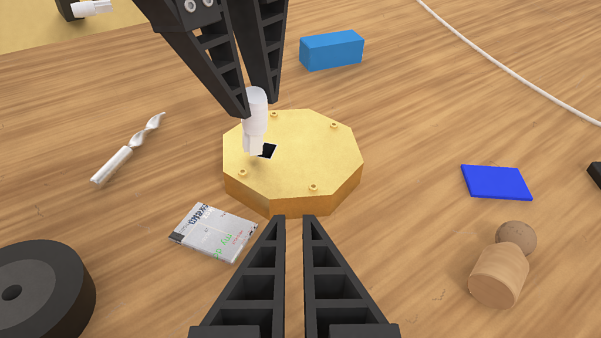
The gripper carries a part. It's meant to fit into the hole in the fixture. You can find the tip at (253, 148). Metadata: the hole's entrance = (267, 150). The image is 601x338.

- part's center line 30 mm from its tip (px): (254, 102)
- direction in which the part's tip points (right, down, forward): [-0.10, 0.70, 0.71]
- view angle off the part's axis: 47°
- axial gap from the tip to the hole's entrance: 4.5 mm
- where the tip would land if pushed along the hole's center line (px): (253, 154)
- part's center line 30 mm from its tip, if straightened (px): (251, 100)
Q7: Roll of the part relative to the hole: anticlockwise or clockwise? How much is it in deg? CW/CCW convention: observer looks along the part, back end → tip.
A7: anticlockwise, 33°
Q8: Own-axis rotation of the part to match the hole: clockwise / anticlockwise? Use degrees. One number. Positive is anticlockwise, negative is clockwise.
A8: -33
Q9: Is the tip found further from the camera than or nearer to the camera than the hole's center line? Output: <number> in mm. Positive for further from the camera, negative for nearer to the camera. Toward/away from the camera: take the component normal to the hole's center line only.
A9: -3.1
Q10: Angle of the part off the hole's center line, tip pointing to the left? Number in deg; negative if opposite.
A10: 3
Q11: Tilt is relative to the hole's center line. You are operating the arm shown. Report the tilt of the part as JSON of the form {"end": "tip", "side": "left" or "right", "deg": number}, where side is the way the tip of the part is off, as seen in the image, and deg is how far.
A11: {"end": "tip", "side": "left", "deg": 3}
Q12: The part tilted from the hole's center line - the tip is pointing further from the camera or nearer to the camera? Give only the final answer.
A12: further
